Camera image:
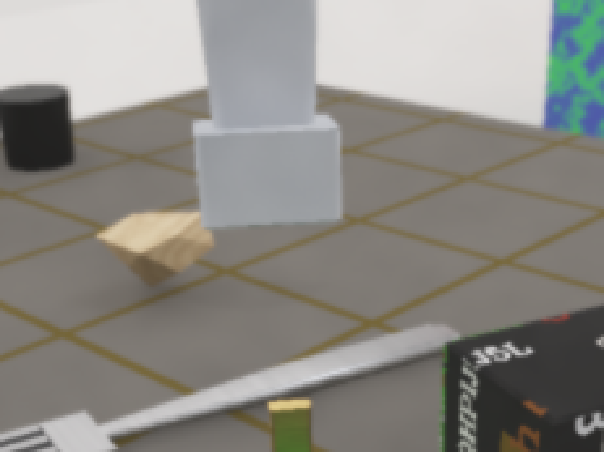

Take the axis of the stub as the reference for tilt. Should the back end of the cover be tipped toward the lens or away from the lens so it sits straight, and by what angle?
Toward the lens, 7°
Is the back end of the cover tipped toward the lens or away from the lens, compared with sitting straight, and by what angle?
Away from the lens, 7°
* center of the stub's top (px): (289, 404)
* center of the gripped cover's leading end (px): (269, 215)
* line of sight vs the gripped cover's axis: 79 degrees
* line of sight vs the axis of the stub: 62 degrees
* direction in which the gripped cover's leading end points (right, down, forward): [0.03, 0.90, 0.43]
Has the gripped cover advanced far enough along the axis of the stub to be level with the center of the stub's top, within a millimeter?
no
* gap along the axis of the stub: 28.1 mm
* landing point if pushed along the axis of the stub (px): (280, 408)
